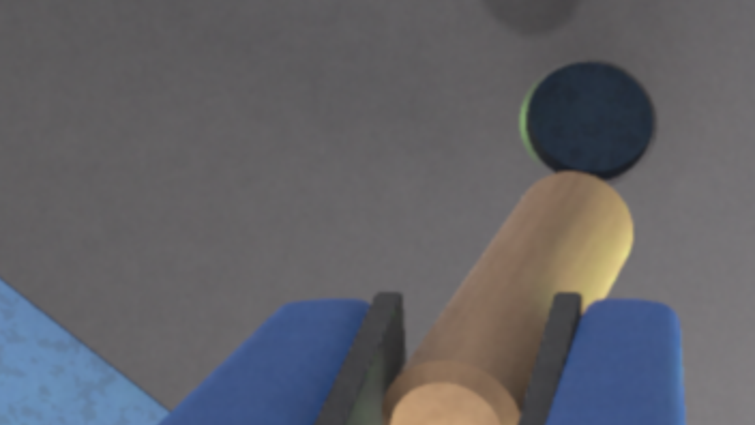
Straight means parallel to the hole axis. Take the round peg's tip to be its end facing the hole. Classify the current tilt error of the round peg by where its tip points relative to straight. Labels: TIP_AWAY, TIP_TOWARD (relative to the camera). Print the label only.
TIP_TOWARD

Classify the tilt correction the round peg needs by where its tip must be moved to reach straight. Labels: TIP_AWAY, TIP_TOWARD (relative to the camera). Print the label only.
TIP_AWAY

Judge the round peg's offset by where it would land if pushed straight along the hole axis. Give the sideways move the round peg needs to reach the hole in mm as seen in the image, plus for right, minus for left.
-1.2 mm

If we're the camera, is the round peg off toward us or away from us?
away from us

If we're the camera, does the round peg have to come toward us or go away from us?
toward us

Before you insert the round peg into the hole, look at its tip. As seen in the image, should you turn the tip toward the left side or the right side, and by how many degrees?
The left side, 6.7 degrees

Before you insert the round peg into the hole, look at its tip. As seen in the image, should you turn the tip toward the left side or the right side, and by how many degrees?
The left side, 6.7 degrees

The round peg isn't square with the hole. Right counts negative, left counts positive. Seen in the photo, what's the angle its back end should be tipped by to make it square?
-6.7°
